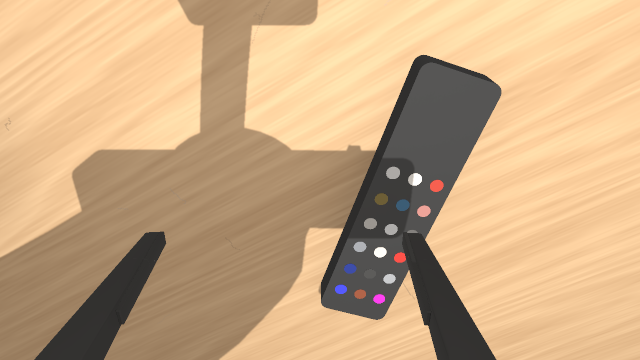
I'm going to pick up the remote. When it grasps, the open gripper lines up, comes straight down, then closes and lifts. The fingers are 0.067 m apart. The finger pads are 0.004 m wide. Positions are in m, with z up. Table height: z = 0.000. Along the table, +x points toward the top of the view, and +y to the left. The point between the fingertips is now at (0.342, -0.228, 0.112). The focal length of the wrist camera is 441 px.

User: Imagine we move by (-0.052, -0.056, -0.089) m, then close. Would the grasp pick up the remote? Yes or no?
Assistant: No

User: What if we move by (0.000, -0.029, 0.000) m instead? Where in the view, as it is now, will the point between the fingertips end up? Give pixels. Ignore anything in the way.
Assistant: (386, 237)

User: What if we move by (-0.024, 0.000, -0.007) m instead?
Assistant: (288, 285)

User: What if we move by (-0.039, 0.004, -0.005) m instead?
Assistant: (277, 325)

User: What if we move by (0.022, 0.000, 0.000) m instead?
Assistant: (280, 168)

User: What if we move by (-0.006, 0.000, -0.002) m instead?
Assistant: (285, 250)

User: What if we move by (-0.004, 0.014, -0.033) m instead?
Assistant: (252, 191)

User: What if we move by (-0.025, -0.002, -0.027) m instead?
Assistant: (297, 252)
